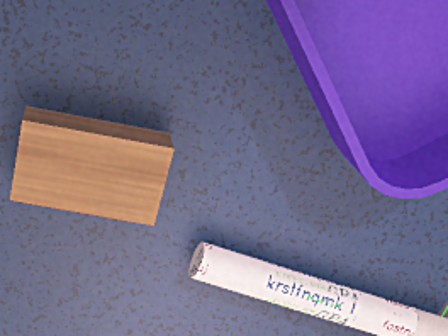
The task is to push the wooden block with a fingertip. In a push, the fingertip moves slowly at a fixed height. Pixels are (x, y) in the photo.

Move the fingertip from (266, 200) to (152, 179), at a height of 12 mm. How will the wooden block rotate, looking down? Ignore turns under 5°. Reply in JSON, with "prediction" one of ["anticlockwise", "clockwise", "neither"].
{"prediction": "neither"}
